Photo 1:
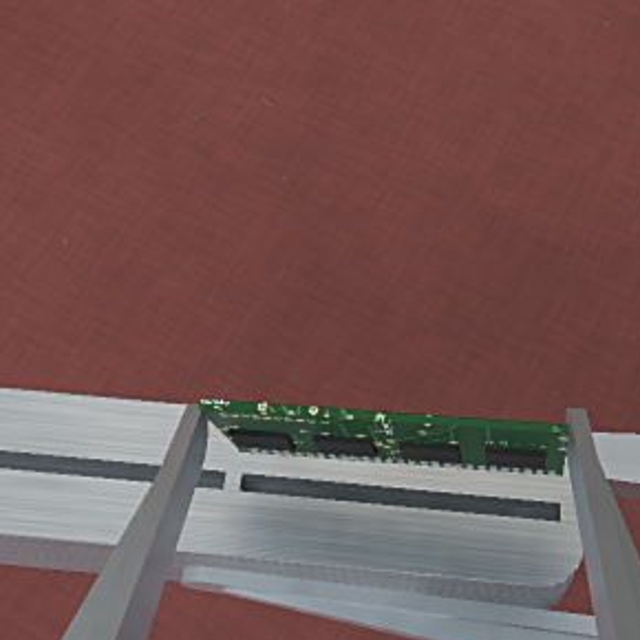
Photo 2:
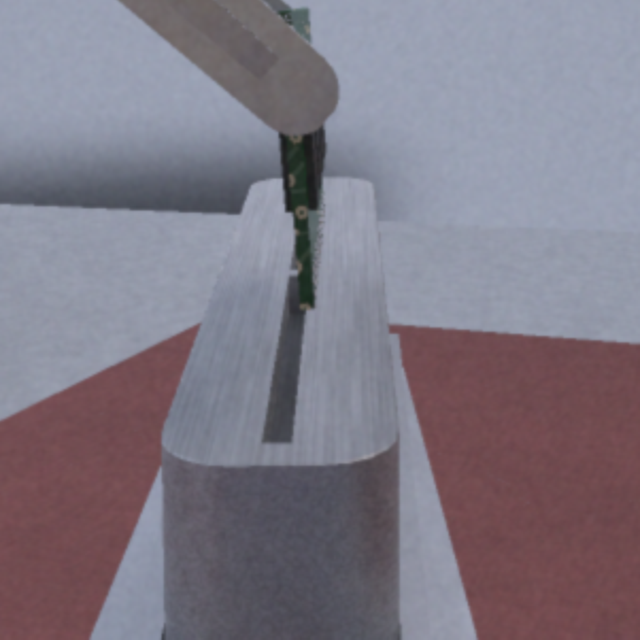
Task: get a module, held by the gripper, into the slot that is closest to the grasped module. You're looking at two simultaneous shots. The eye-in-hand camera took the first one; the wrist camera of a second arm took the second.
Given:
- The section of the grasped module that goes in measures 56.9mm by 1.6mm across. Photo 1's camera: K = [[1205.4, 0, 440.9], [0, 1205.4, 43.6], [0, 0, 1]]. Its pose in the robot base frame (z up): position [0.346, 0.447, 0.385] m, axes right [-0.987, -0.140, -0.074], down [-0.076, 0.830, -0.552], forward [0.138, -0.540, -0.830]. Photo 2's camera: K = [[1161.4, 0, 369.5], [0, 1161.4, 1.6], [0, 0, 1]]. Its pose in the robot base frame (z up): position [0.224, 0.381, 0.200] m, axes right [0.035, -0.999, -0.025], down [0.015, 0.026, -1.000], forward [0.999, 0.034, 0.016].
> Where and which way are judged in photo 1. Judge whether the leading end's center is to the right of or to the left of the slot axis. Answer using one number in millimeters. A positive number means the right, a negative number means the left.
0.2
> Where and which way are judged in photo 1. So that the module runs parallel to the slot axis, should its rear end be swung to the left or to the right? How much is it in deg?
Right, 4°
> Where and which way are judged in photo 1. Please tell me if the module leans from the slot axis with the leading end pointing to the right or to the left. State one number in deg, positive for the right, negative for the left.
4
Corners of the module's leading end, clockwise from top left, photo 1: (246, 443), (558, 466), (558, 476), (245, 452)
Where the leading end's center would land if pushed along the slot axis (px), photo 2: (316, 342)
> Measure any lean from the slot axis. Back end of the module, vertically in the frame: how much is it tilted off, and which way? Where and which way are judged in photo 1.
4°, down
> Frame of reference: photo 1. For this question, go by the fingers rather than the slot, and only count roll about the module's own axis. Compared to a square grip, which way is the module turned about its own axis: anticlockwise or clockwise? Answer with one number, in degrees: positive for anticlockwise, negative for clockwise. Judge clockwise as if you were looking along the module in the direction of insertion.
-4
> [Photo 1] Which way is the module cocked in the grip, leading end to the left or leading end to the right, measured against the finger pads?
Right
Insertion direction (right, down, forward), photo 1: [-0.01, 0.56, 0.83]
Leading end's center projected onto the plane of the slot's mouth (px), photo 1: (401, 477)
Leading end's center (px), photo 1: (400, 459)
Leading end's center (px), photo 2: (315, 252)
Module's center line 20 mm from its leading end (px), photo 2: (302, 100)
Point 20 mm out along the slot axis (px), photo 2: (288, 193)
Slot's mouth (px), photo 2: (290, 343)
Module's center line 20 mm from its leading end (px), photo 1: (388, 433)
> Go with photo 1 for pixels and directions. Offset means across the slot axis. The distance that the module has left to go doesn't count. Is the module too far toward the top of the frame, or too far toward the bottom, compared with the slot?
Too far toward the top
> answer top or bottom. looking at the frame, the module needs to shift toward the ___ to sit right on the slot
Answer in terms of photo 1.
bottom
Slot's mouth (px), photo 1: (399, 497)
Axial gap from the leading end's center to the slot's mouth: 12.1 mm
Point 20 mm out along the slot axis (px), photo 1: (397, 466)
